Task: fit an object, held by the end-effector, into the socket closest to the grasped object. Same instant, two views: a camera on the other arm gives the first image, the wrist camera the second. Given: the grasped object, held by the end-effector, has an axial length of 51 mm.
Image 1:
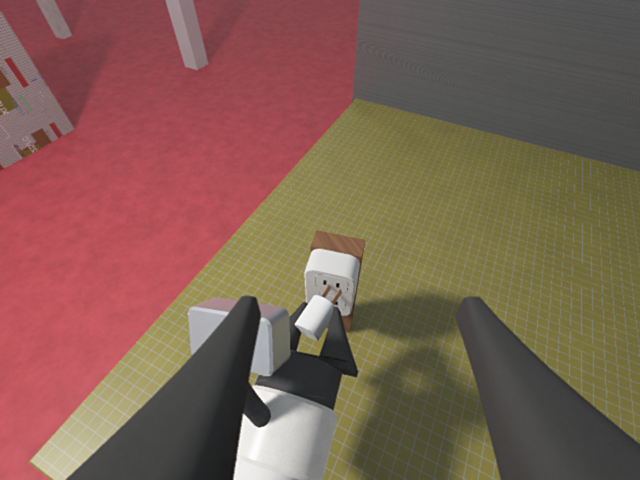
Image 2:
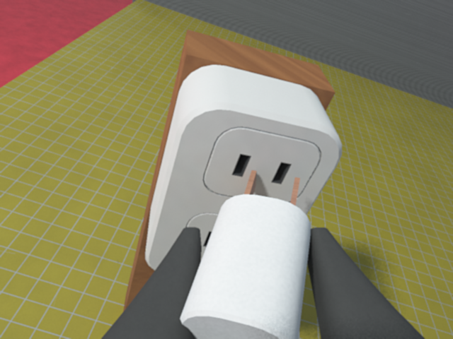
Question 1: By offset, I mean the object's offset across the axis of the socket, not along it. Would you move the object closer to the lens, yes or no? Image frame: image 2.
Yes
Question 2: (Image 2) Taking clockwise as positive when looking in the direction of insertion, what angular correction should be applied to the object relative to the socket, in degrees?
17°
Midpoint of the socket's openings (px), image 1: [331, 284]
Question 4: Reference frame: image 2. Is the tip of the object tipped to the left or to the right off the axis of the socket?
Right
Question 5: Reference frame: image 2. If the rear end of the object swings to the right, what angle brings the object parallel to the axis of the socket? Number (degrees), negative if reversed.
+18
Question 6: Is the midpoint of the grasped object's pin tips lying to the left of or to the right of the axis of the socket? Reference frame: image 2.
Right
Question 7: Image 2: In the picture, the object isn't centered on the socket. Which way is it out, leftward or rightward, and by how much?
Rightward, 3.1 mm
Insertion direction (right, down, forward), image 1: [0.24, -0.75, 0.62]
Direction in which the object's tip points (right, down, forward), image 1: [0.52, -0.73, 0.45]
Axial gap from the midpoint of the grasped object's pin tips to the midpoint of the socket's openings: 2.4 mm
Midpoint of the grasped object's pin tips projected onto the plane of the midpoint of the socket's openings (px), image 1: [335, 285]
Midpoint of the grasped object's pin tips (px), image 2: [274, 181]
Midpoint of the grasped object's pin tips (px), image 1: [335, 287]
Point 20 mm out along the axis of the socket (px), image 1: [326, 301]
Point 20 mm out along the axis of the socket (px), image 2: [272, 218]
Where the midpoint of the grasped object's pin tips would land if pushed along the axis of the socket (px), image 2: [273, 175]
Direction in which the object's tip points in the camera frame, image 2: [0.26, -0.64, 0.72]
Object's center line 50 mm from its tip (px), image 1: [306, 332]
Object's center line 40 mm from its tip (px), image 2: [246, 300]
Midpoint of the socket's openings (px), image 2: [261, 169]
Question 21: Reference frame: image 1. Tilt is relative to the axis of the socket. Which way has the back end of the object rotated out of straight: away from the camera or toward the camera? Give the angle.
Away from the camera, 9°
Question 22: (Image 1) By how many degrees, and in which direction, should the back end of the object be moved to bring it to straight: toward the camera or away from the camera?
9°, toward the camera
